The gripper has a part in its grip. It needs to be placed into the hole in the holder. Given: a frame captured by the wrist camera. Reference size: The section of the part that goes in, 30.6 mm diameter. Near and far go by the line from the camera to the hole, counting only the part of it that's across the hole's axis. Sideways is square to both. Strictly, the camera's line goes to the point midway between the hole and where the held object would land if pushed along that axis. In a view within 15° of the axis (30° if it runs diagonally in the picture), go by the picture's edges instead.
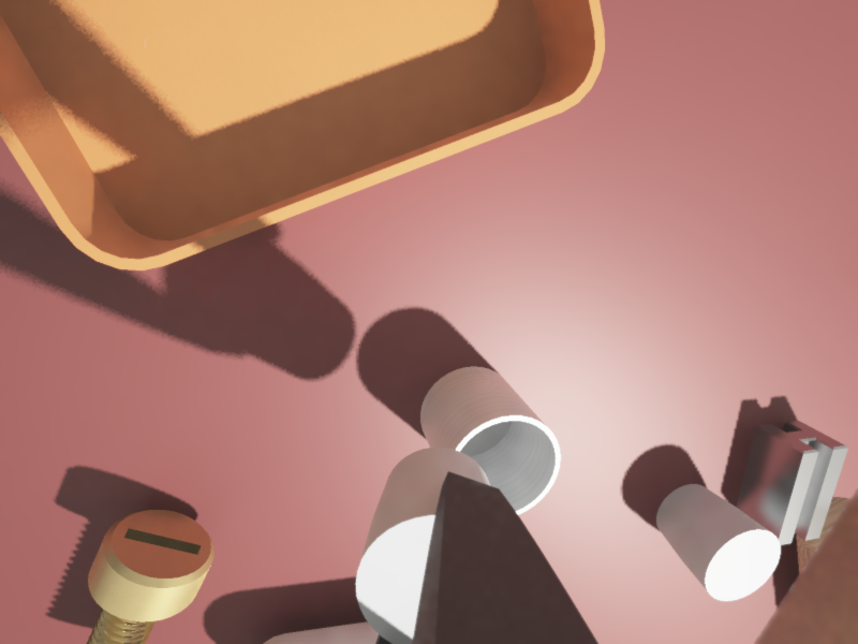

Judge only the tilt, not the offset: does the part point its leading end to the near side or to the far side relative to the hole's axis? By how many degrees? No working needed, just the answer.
10 degrees to the far side
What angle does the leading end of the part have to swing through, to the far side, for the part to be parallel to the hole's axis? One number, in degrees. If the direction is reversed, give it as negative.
-10
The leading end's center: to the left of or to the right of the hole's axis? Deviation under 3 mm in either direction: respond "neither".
Left
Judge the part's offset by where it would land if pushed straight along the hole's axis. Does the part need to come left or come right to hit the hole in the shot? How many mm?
Right, 19 mm
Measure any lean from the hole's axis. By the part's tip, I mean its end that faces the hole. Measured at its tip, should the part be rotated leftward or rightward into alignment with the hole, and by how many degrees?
Leftward, 10°
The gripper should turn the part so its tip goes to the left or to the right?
So the tip goes to the left.
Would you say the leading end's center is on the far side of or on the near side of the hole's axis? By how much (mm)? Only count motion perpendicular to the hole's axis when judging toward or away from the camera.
11 mm to the near side
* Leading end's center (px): [437, 495]
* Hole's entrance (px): [504, 469]
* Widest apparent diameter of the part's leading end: 105 px
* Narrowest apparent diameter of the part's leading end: 93 px
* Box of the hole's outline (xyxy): [452, 420, 555, 516]
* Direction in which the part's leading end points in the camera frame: [0.00, -0.25, 0.97]
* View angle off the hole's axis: 40 degrees
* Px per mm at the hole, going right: 3.5
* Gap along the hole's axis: 10 mm
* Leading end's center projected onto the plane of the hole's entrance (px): [428, 472]
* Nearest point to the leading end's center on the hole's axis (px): [518, 491]
